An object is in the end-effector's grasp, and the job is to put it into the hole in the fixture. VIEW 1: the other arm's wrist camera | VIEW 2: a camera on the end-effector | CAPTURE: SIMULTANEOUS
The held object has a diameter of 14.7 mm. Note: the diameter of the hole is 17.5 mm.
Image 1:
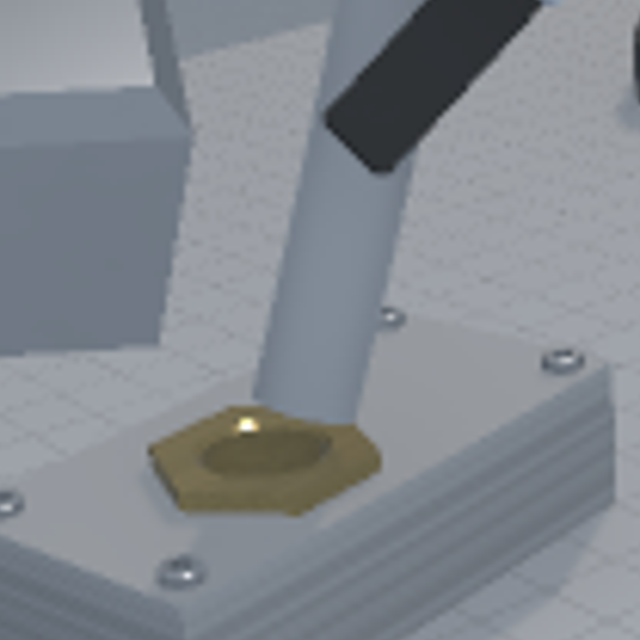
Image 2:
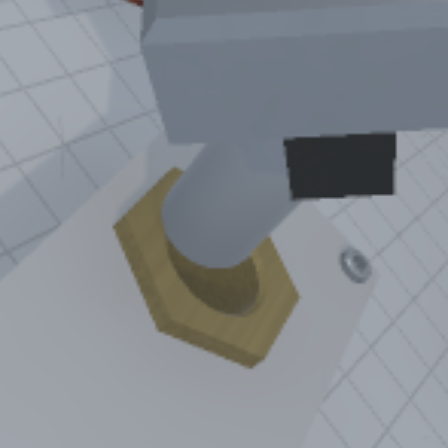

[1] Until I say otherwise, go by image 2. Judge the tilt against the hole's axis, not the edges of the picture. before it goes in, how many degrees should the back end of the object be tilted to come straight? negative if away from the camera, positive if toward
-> -18°
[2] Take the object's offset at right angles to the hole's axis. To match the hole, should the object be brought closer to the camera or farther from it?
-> Farther
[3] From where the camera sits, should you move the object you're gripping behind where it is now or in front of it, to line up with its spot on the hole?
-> Behind
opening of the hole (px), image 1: [262, 448]
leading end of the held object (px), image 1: [304, 406]
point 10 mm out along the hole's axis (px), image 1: [256, 381]
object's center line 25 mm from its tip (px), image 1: [344, 228]
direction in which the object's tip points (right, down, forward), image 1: [-0.17, 0.96, 0.21]
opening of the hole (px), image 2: [217, 258]
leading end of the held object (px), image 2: [210, 221]
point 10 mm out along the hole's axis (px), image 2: [260, 222]
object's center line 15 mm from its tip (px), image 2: [254, 170]
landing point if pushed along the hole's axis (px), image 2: [183, 244]
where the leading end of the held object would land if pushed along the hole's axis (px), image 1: [307, 448]
